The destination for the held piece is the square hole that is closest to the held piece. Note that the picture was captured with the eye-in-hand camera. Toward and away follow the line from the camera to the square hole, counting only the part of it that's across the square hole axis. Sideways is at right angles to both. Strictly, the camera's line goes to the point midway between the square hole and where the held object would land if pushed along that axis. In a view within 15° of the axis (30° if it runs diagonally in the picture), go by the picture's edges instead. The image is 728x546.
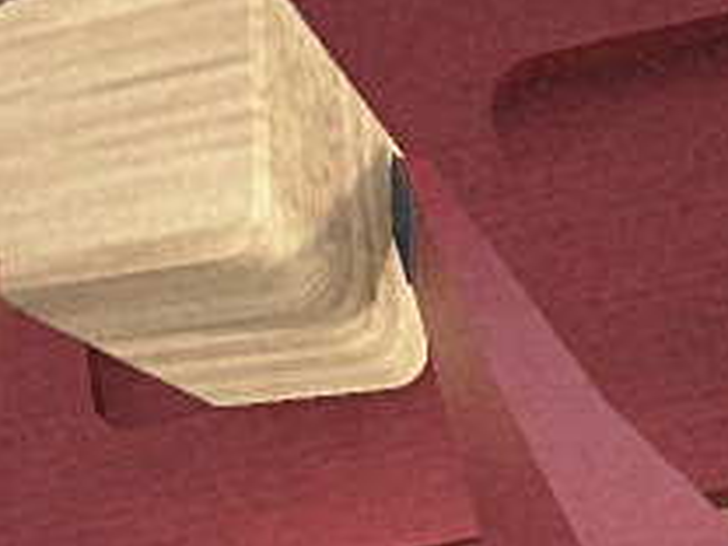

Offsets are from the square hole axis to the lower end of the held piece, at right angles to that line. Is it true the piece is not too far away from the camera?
Yes

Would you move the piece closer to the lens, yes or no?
No

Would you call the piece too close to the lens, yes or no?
Yes

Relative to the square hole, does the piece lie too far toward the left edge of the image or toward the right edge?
It lies too far toward the right edge.

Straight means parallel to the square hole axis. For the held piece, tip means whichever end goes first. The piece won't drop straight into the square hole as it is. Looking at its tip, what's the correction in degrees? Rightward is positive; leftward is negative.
-14°

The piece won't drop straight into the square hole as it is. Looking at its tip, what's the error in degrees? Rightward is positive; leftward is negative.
+14°

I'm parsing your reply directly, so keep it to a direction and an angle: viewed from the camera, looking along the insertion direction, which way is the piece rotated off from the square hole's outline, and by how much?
clockwise 9°

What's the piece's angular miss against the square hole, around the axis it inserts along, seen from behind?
9 degrees clockwise

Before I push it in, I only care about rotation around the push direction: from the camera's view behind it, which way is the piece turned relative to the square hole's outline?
Clockwise
